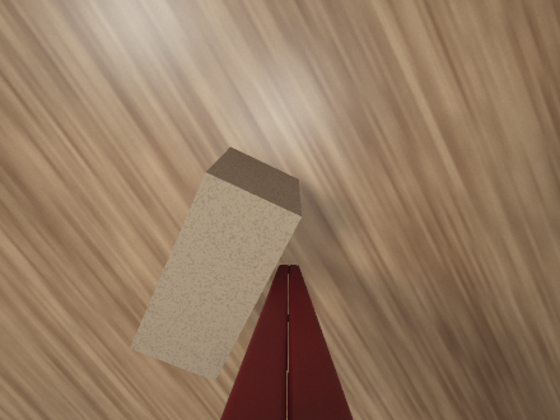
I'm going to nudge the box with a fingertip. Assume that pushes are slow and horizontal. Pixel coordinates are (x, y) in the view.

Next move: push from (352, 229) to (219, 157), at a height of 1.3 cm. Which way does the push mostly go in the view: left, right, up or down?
left

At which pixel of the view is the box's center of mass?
(223, 254)

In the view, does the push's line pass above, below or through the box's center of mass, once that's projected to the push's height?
Above it

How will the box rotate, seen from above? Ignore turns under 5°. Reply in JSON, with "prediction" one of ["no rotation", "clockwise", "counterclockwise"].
{"prediction": "counterclockwise"}
